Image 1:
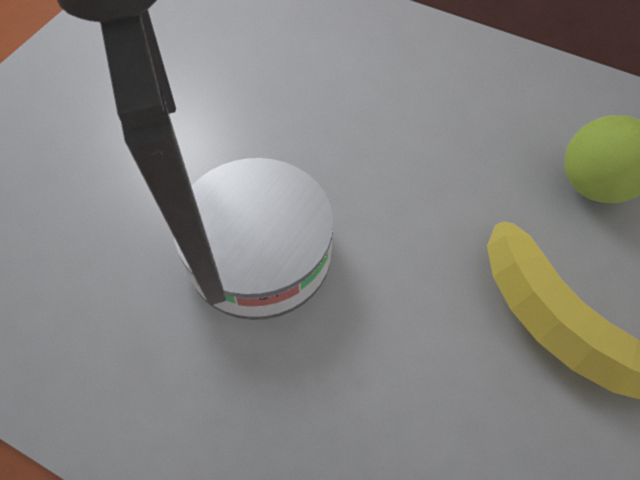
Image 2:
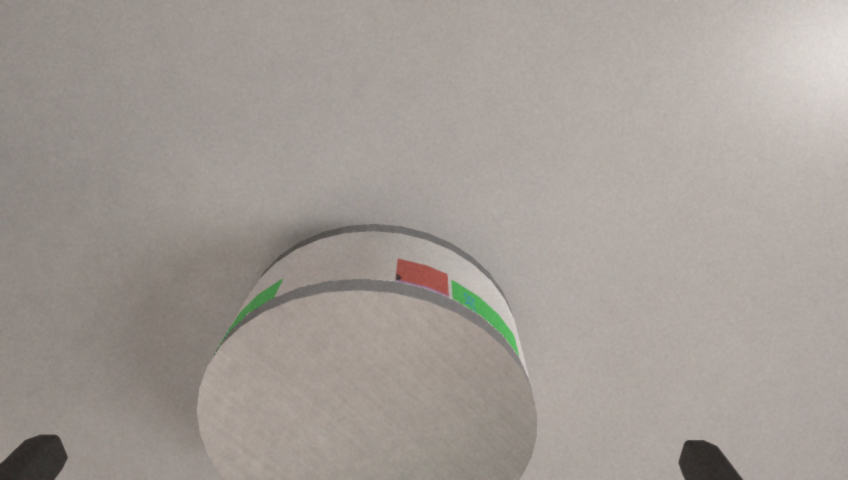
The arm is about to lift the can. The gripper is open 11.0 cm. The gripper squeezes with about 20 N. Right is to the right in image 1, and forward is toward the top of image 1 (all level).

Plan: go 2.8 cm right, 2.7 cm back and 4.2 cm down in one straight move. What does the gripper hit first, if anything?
The can
